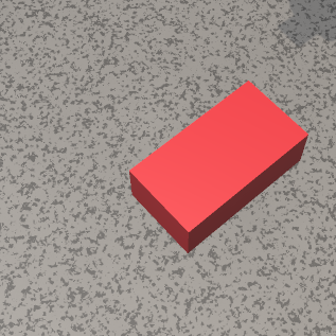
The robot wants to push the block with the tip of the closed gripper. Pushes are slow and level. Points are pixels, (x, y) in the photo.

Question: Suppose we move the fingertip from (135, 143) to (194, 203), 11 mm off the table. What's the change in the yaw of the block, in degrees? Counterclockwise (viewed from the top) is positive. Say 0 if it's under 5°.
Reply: 35
